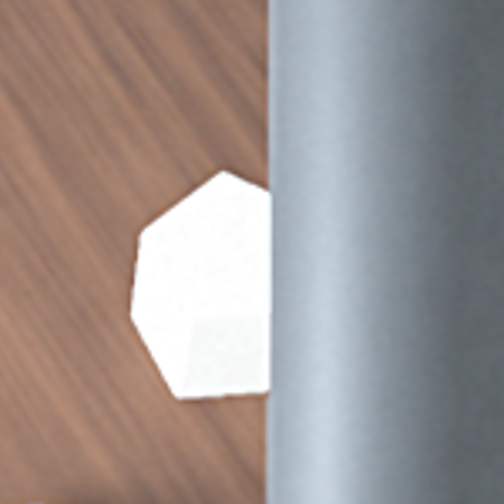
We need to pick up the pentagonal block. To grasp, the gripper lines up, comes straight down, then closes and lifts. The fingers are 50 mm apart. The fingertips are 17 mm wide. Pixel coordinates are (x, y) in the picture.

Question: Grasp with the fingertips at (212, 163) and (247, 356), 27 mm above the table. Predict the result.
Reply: It's held firmly, and lifts cleanly.
